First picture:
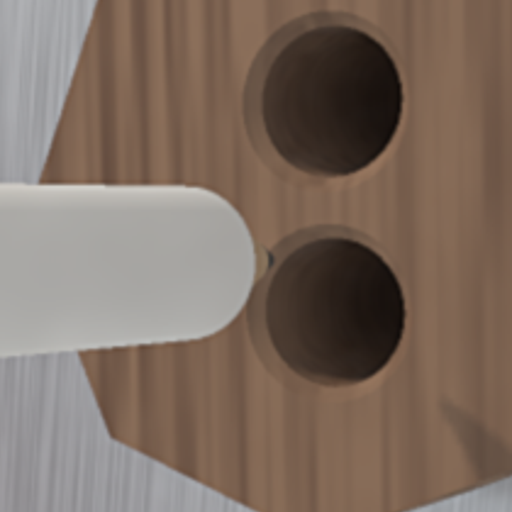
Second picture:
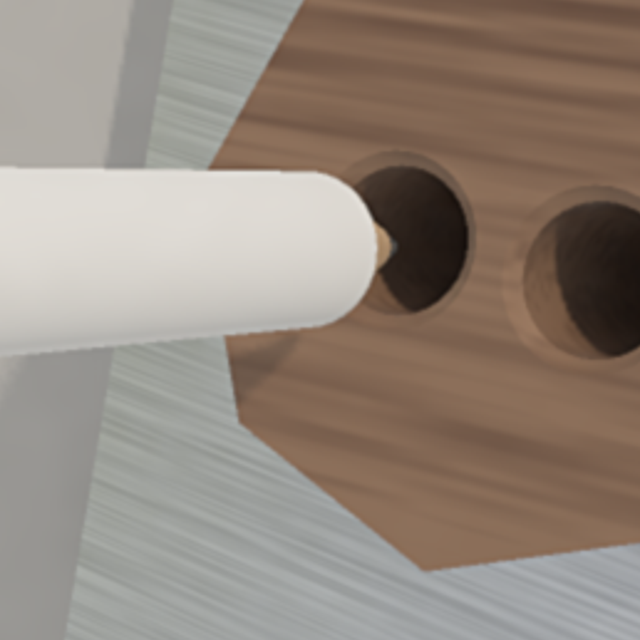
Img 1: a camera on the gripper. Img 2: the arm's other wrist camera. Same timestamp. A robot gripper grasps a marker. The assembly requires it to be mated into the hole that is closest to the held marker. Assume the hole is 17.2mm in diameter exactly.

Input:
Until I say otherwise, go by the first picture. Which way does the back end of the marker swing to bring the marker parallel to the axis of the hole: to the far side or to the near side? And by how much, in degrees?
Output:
Far side, 2 degrees
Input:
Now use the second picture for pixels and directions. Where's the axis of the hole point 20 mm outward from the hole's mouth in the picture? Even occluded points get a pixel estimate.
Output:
[305, 237]
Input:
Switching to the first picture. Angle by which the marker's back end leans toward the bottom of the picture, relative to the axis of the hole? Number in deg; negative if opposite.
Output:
-2
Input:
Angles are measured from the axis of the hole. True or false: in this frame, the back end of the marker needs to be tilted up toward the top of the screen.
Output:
False
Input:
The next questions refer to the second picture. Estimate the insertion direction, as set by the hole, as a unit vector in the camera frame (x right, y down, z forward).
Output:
[0.65, -0.04, 0.76]
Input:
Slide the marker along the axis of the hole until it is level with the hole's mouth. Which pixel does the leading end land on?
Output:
[447, 248]
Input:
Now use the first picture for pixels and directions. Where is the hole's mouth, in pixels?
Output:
[327, 313]
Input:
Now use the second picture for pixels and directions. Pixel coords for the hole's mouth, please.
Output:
[392, 240]
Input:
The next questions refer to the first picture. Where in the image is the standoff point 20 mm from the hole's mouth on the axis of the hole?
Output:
[245, 326]
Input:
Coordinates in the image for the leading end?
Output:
[268, 260]
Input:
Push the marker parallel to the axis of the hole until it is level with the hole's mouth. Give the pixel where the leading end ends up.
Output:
[323, 253]
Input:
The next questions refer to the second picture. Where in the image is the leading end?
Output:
[390, 246]
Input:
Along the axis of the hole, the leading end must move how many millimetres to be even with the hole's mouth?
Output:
13.7 mm
